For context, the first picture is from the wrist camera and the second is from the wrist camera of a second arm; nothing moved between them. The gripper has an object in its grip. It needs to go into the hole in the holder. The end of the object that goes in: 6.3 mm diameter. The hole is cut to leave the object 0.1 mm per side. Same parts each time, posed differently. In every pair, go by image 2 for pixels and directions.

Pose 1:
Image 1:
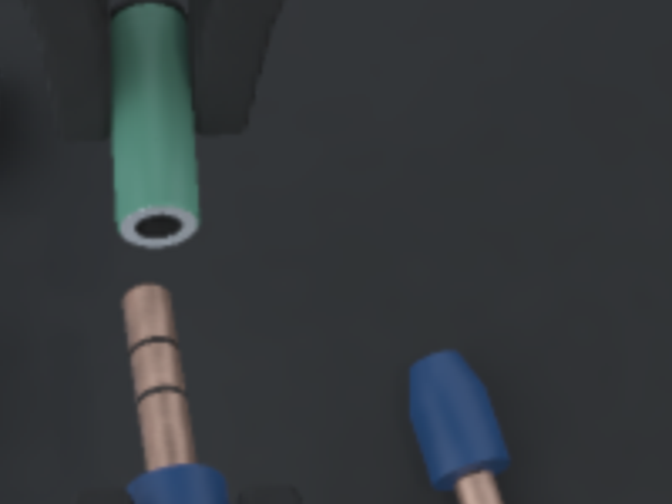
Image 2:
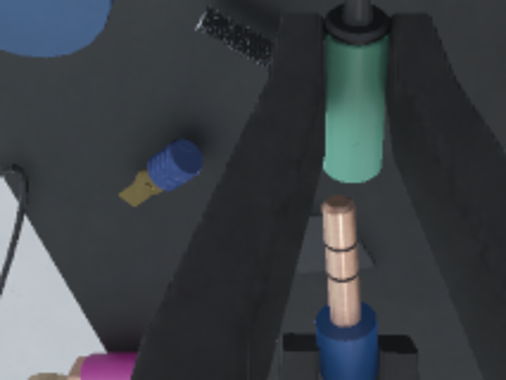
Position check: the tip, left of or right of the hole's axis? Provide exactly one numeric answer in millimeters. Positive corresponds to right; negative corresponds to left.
-2

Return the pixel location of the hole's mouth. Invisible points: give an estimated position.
(351, 163)

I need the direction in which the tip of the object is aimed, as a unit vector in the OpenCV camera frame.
[-0.07, -0.87, -0.49]

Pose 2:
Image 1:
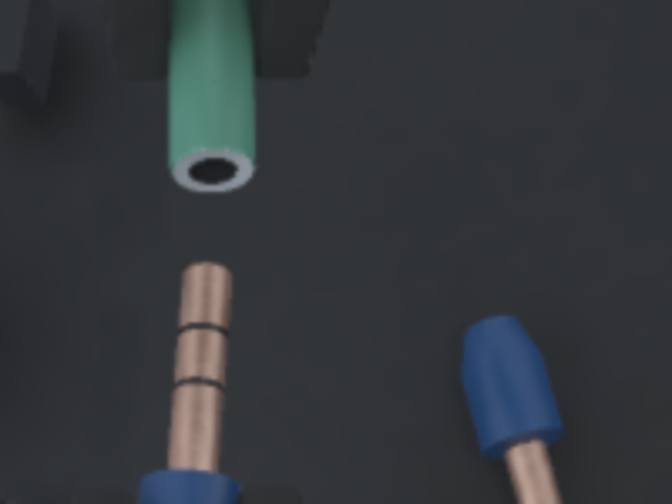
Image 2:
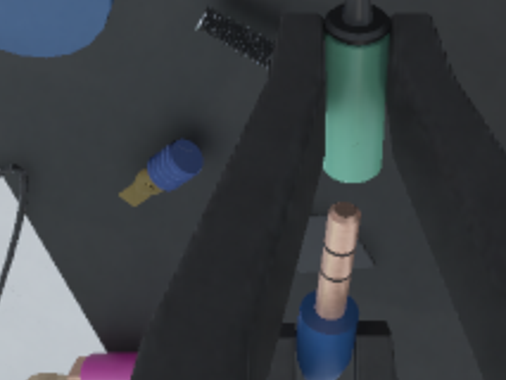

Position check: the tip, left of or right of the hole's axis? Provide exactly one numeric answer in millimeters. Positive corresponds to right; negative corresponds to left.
-1

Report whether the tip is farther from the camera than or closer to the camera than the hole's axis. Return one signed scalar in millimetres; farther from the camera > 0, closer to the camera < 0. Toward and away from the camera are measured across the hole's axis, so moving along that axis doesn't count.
+1

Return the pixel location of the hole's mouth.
(351, 163)

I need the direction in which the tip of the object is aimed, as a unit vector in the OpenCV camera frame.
[0.09, -0.79, -0.61]
